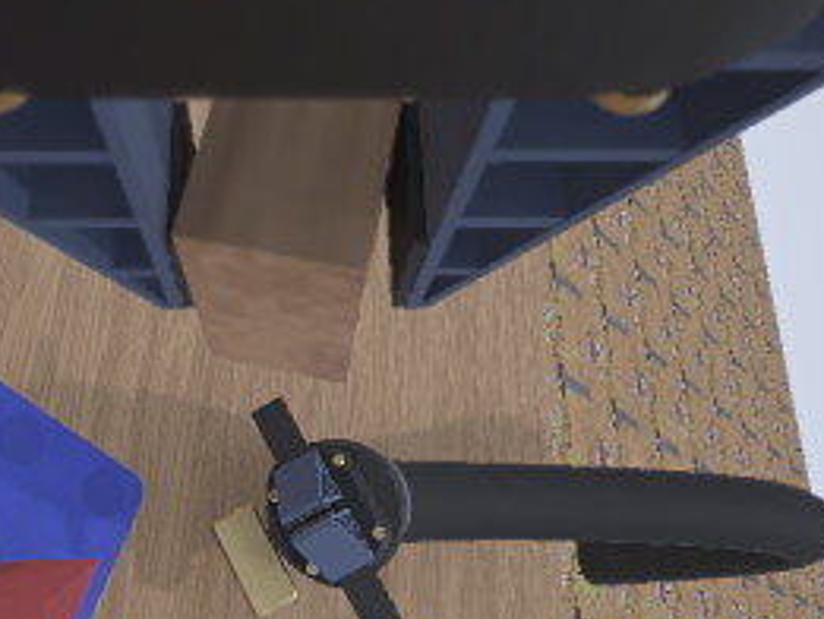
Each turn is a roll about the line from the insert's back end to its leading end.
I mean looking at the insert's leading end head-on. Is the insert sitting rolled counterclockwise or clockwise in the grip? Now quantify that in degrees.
13° counterclockwise
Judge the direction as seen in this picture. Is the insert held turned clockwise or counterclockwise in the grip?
Clockwise
